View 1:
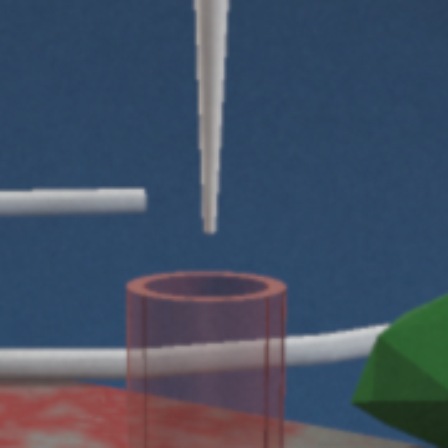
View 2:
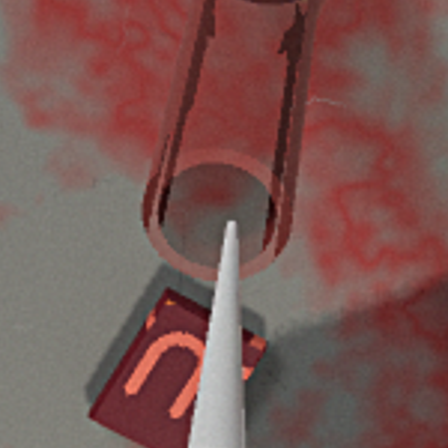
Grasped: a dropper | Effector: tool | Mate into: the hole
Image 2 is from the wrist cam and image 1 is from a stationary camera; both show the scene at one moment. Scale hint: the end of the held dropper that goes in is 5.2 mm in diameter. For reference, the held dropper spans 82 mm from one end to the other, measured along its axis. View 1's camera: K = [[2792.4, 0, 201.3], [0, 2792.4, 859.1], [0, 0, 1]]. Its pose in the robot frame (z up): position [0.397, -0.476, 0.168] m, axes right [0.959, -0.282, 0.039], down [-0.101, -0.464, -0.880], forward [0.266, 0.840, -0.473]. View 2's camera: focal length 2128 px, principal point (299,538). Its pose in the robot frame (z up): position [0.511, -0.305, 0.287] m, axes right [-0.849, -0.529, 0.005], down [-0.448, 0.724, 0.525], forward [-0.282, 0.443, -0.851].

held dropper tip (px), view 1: (209,231)
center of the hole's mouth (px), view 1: (206,286)
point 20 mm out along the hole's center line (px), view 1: (207,66)
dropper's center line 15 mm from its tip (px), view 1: (211,65)
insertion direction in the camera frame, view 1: [-0.01, 0.93, 0.37]
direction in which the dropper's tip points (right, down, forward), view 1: [-0.01, 0.90, 0.44]
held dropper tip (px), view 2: (232,225)
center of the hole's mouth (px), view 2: (216,216)
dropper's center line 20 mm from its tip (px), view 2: (225,325)
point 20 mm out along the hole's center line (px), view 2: (197,322)
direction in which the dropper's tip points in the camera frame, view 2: [0.00, -0.57, 0.82]
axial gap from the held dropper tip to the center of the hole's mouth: 5.6 mm
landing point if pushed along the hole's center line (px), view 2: (236,197)
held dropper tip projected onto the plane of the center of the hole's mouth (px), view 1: (209,291)

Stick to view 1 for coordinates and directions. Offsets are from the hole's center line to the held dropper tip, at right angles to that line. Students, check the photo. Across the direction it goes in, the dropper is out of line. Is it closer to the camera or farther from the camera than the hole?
Closer

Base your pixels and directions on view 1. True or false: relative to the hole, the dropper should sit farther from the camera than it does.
True

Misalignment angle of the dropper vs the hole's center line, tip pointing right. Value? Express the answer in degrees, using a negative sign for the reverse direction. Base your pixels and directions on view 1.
0

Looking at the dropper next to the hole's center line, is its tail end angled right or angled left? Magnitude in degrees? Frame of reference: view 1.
0°

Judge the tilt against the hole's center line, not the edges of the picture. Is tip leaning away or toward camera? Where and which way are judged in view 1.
away
